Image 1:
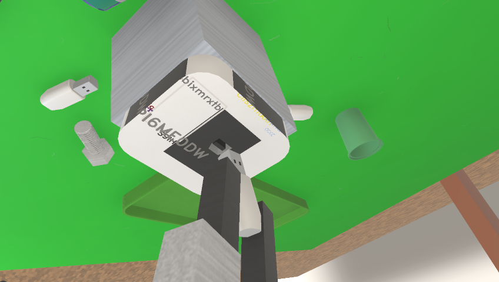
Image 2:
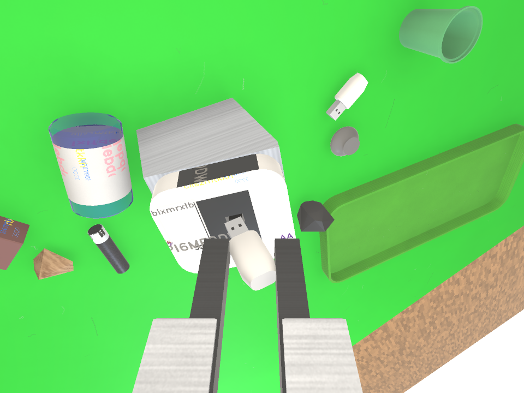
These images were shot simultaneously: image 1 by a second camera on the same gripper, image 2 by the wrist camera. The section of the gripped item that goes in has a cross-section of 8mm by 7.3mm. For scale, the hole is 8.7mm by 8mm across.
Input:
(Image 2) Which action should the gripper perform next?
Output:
Swing the gripped item's rear end 16 degrees to the left and 3 degrees further from the camera, pivoting on its tip. Move the gripped item 0.8 mm to the right and 5.1 mm further from the camera. Then guide it straight in.
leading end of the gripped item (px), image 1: [228, 155]
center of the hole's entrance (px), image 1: [219, 147]
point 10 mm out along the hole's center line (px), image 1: [219, 163]
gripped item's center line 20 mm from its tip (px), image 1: [238, 196]
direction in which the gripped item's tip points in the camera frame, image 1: [-0.25, -0.81, 0.53]
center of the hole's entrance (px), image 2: [235, 221]
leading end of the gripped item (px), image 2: [234, 225]
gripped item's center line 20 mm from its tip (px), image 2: [249, 253]
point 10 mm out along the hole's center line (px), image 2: [236, 235]
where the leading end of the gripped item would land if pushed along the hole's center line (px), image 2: [233, 213]
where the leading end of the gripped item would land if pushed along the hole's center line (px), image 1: [227, 142]
